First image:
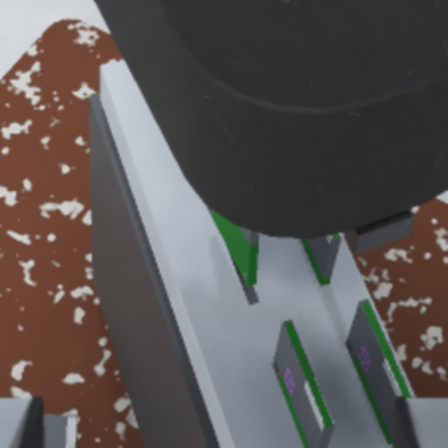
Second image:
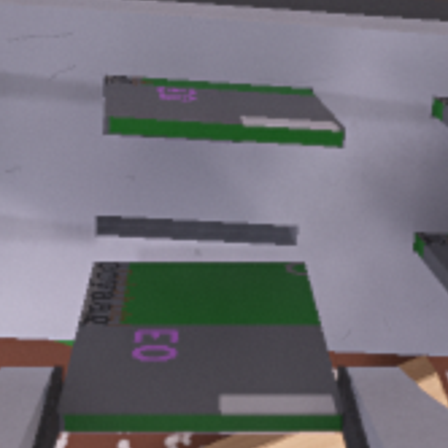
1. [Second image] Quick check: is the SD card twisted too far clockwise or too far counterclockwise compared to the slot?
counterclockwise

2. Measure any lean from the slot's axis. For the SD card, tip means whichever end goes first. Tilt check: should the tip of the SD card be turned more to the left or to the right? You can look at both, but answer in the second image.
left

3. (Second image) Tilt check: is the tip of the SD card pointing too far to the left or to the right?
right

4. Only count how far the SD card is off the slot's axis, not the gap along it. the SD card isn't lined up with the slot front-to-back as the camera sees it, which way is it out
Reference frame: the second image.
back, away from the camera

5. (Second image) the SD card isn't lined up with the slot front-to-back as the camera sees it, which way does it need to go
forward, toward the camera

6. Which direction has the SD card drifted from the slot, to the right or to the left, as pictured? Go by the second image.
It has drifted to the left.
